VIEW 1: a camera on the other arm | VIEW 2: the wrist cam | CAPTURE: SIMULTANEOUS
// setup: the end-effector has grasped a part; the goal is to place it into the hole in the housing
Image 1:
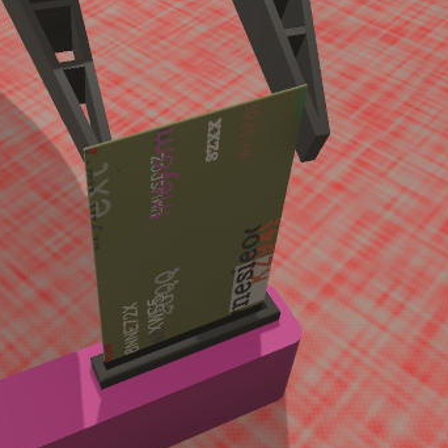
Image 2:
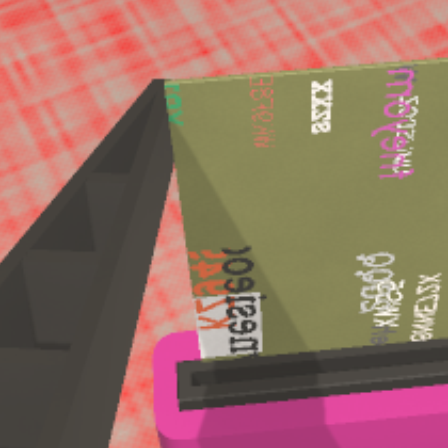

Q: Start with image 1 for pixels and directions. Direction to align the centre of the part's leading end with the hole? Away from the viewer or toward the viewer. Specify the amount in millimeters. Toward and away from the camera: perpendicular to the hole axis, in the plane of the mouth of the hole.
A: 2.0 mm away

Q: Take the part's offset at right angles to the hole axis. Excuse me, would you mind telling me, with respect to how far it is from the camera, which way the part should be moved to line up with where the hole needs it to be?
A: Farther from the camera

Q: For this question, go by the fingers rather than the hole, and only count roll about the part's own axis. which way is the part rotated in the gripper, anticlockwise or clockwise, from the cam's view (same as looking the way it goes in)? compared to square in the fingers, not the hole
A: anticlockwise

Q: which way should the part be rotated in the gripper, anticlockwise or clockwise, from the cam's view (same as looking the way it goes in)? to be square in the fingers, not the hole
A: clockwise

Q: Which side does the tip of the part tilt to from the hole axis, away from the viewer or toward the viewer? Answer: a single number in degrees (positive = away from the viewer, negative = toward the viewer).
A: 0.0

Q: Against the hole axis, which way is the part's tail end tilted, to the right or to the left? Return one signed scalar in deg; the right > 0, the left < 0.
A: 0.0
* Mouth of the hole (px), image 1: [188, 333]
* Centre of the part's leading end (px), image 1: [186, 330]
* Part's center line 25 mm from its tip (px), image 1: [189, 282]
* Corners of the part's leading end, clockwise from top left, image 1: [108, 359], [258, 301], [259, 303], [109, 361]
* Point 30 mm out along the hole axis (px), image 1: [192, 276]
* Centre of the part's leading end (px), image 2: [332, 347]
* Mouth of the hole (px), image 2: [325, 365]
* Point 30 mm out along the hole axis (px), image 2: [328, 289]
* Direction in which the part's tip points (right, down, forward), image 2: [0.00, 0.66, 0.75]
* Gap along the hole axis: 4.8 mm
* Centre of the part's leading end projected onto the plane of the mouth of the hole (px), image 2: [331, 358]
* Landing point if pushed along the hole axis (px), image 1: [186, 339]

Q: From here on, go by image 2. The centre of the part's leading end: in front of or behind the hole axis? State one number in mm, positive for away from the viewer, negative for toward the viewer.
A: 1.6

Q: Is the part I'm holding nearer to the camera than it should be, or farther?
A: It's farther than it should be.
